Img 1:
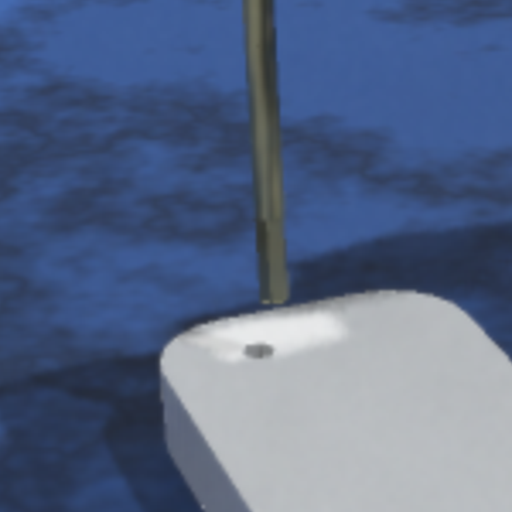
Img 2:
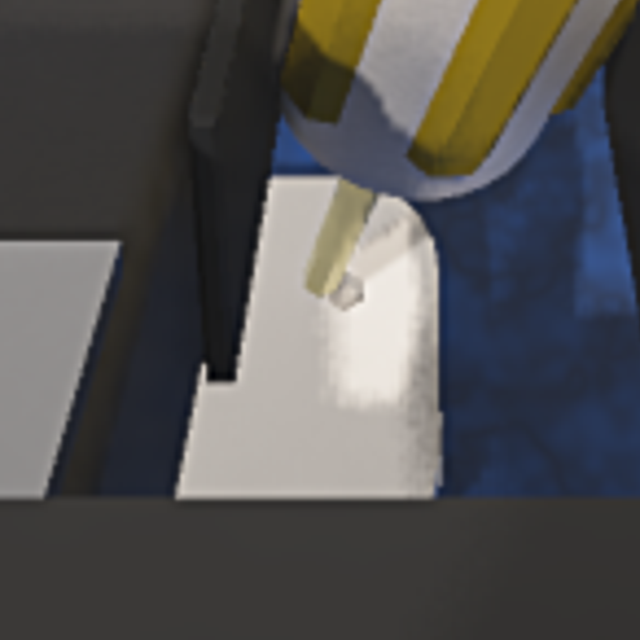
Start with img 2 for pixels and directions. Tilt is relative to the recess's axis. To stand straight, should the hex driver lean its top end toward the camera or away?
away
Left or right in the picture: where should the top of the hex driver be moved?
Left
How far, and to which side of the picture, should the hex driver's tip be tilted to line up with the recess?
10° to the right
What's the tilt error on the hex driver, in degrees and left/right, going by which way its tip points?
10° left
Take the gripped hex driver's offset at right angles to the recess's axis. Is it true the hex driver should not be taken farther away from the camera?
No
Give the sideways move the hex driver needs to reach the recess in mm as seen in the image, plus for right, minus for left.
+2.2 mm
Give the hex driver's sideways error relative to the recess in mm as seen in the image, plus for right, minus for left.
-2.2 mm
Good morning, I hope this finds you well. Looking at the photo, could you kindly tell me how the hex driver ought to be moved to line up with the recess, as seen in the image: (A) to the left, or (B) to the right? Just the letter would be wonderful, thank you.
B
